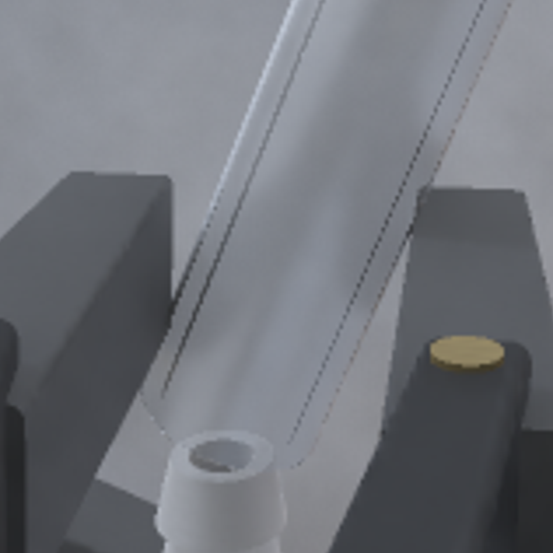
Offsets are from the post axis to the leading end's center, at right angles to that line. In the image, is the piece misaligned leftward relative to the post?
No
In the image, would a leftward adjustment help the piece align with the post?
Yes
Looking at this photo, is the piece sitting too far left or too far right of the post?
It's sitting too far right.
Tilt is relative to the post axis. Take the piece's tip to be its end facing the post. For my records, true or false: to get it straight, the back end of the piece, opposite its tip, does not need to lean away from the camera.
False
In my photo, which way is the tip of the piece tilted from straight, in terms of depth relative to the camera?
Away from the camera
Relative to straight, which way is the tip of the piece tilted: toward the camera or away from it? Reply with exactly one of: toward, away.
away
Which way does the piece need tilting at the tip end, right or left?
Right
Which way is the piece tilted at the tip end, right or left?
Left
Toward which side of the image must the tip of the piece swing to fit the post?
Right
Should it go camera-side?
No.
